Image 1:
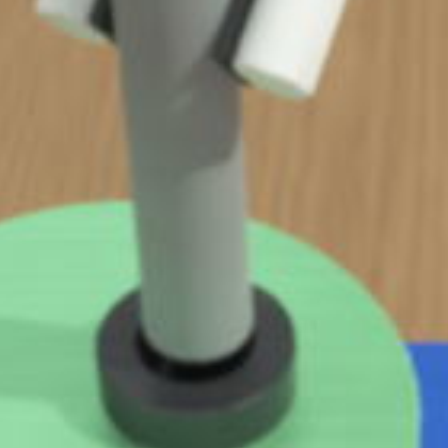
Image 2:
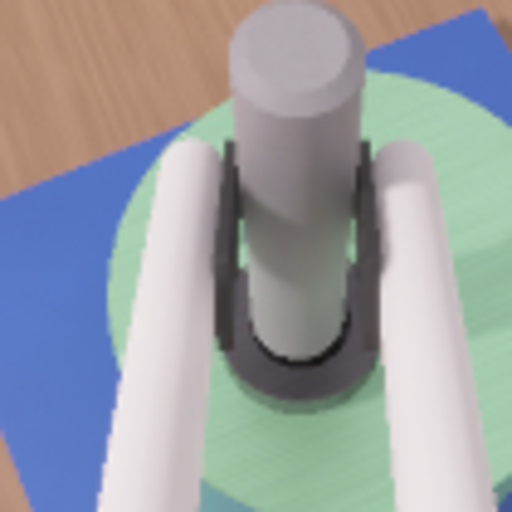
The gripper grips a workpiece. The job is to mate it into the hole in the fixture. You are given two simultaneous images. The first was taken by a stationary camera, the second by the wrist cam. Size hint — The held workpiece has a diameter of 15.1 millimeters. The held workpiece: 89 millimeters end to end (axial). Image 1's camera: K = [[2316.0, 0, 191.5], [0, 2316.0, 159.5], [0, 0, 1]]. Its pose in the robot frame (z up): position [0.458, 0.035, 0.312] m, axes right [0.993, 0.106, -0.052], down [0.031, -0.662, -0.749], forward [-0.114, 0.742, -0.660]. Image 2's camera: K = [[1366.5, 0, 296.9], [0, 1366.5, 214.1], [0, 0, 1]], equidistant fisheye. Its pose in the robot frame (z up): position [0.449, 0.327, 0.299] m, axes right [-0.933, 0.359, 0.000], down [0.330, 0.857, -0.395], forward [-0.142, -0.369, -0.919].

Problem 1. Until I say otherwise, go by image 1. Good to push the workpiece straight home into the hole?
Yes. It's lined up and straight, so slide it straight in.
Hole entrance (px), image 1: (195, 339)
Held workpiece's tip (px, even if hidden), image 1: (198, 331)
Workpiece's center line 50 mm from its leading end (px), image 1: (178, 49)
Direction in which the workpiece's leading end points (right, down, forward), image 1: [0.05, 0.75, 0.66]
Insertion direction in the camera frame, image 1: [0.05, 0.75, 0.66]
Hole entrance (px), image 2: (300, 320)
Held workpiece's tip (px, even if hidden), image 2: (297, 318)
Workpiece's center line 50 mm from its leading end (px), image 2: (297, 196)
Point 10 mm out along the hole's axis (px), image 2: (300, 300)
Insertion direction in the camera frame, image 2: [0.00, 0.40, 0.92]
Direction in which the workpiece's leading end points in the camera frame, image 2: [0.00, 0.40, 0.92]
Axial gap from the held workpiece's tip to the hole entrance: 1.6 mm
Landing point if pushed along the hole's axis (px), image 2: (297, 322)
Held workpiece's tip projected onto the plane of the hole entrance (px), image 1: (199, 339)
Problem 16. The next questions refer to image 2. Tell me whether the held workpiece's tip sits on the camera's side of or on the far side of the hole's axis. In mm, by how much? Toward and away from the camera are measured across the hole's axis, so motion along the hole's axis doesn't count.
Camera's side, 0.3 mm
